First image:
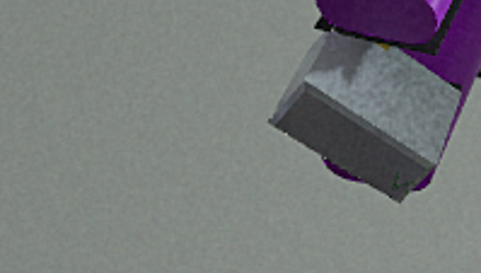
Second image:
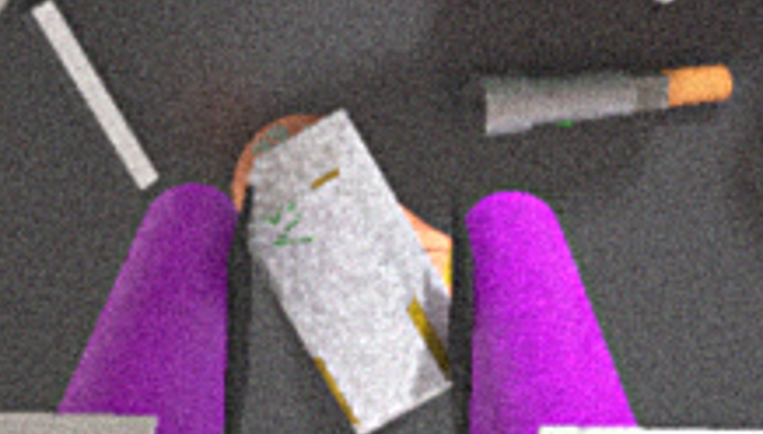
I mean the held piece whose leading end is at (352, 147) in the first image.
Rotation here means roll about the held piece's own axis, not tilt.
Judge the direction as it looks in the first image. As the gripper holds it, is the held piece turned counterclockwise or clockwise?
Clockwise
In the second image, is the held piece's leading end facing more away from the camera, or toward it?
Away
